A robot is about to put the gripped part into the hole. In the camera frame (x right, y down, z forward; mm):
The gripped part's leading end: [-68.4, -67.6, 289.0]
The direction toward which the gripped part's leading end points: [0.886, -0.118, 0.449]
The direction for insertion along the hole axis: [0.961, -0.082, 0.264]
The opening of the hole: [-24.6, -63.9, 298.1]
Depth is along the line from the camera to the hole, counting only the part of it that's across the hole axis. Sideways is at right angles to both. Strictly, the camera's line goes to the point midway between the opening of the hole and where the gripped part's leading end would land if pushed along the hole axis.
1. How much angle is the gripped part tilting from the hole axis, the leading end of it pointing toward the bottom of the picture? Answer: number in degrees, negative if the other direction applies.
0
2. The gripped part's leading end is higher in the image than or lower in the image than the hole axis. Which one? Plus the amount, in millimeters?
higher, 7 mm
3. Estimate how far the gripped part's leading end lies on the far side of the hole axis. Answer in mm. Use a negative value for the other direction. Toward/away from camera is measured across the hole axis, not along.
4
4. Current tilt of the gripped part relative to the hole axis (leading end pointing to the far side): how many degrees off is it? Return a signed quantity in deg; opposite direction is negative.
12
